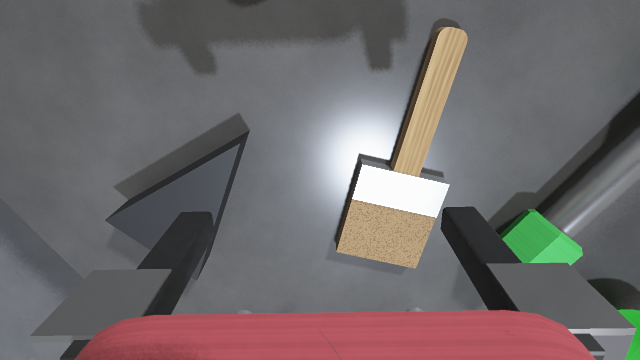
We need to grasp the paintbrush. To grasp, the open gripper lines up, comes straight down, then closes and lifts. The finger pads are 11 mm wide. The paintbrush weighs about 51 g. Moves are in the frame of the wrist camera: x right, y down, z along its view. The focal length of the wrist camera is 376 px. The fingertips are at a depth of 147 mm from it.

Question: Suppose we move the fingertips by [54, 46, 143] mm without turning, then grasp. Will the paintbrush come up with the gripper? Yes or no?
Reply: No
